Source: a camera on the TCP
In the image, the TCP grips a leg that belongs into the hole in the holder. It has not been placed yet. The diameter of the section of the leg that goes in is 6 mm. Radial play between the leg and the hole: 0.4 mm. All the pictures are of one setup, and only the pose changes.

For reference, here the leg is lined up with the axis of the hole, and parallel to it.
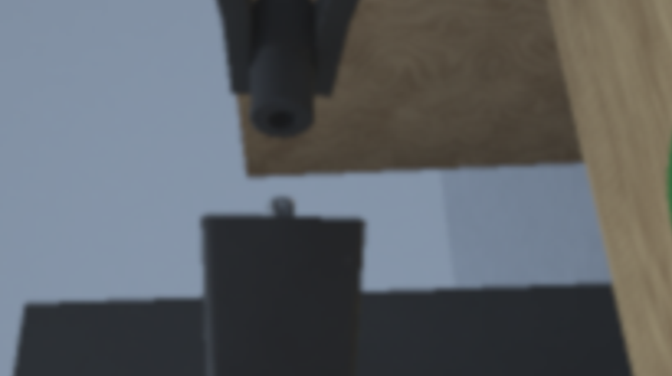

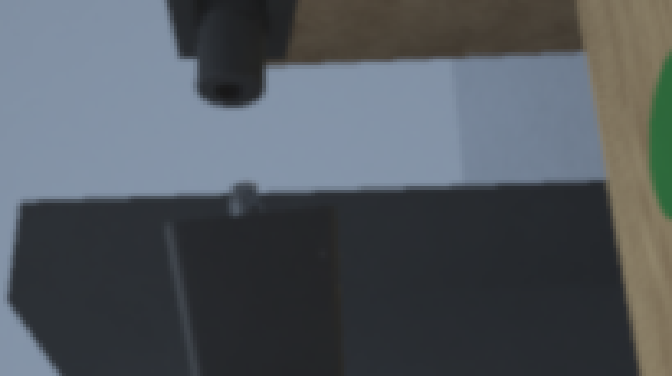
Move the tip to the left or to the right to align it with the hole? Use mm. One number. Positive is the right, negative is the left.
-3.4
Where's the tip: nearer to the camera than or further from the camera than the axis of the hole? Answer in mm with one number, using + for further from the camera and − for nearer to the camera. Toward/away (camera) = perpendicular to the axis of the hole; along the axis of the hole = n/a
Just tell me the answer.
0.8
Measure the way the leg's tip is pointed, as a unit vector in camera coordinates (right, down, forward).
[-0.11, -0.96, 0.24]

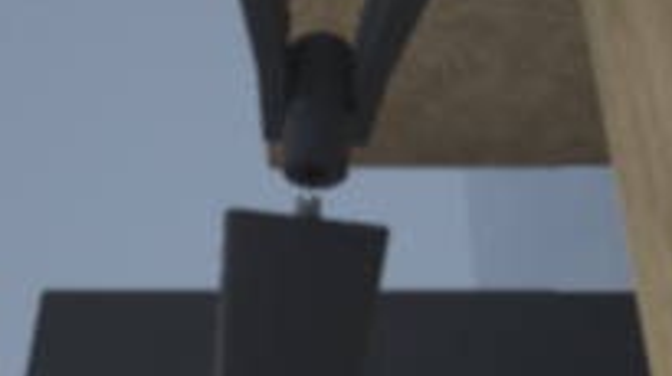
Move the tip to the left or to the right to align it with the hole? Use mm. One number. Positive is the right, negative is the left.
1.1
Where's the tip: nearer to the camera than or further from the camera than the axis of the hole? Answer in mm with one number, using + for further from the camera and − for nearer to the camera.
-0.5
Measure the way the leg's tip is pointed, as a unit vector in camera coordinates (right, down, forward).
[0.12, -0.93, 0.34]

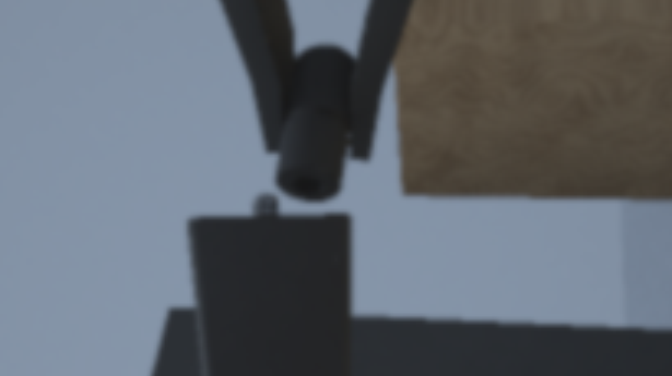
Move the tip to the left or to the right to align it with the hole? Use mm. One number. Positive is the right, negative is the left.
8.4
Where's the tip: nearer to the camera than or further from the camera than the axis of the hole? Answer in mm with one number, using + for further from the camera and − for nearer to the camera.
0.9
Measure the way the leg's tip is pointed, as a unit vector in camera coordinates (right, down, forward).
[-0.04, -0.93, 0.36]

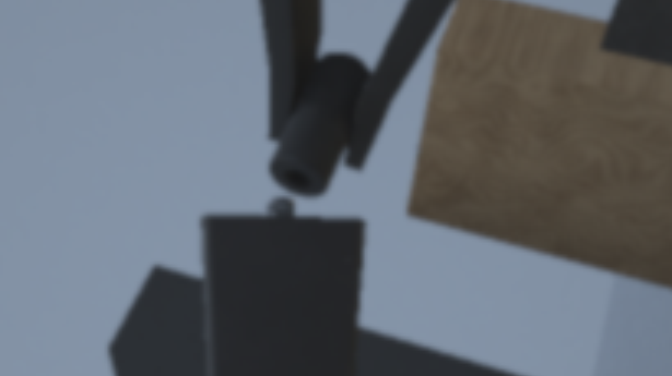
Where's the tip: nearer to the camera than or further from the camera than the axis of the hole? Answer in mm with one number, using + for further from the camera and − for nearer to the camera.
-8.1
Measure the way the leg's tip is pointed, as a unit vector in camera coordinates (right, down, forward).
[0.02, -0.93, 0.38]

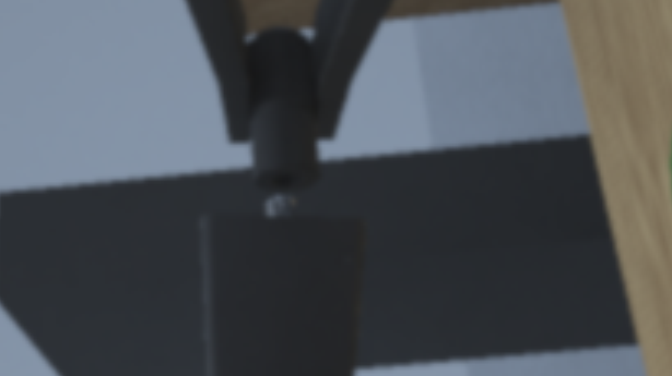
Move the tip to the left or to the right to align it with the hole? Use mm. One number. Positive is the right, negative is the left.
1.5
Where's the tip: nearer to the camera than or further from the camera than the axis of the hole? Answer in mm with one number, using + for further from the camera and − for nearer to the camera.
0.3
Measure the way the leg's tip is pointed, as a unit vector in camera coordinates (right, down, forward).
[0.02, -0.93, 0.38]

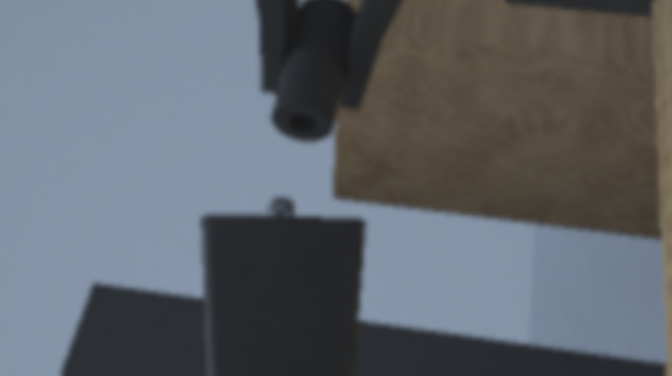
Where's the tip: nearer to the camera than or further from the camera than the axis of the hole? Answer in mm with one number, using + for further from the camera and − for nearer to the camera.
-2.6
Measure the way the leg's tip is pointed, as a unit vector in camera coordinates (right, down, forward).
[0.02, -0.93, 0.38]

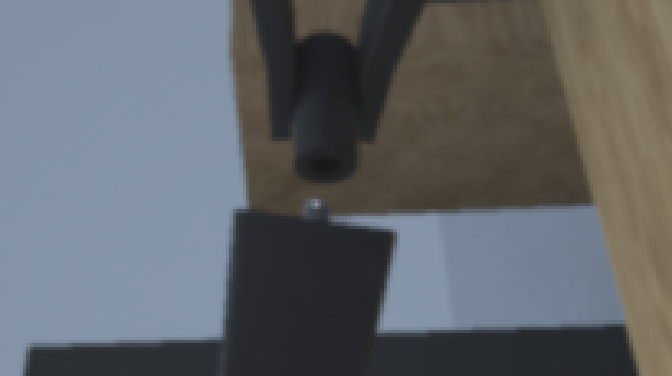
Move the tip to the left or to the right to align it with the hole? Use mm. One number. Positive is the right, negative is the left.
1.9
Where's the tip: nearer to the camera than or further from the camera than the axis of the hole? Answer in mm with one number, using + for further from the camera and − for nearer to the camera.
-0.2
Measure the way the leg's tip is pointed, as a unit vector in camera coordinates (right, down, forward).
[0.15, -0.91, 0.38]
